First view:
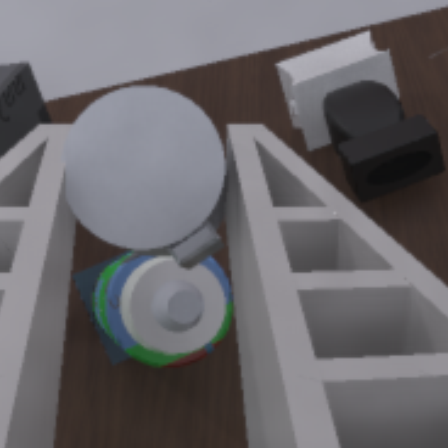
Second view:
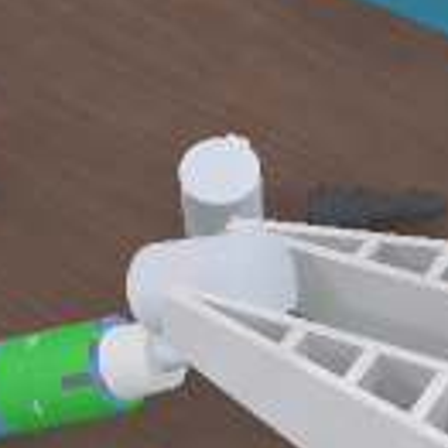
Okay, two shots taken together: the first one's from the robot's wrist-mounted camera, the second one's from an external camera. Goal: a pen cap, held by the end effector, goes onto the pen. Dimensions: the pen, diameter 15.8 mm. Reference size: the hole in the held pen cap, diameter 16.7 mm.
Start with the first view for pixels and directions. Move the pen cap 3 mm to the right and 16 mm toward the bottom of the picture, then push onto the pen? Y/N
No. Swing the pen cap's rear end 10° to the right, pivoting on its leading end. Then make that move, and push it straight on.
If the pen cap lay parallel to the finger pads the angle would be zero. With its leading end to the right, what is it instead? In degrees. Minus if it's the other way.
5
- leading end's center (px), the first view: (163, 190)
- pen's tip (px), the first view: (184, 306)
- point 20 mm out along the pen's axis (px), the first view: (203, 309)
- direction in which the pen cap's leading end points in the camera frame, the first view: [0.09, 0.26, 0.96]
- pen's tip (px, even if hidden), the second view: (195, 347)
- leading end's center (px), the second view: (159, 289)
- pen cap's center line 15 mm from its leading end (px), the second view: (211, 283)
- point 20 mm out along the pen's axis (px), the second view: (273, 331)
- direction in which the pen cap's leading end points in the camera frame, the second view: [-0.71, 0.10, 0.69]
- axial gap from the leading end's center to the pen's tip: 2 mm
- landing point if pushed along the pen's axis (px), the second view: (153, 290)
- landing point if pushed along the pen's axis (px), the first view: (161, 191)
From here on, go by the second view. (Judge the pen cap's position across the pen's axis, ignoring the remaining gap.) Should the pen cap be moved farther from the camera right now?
Yes
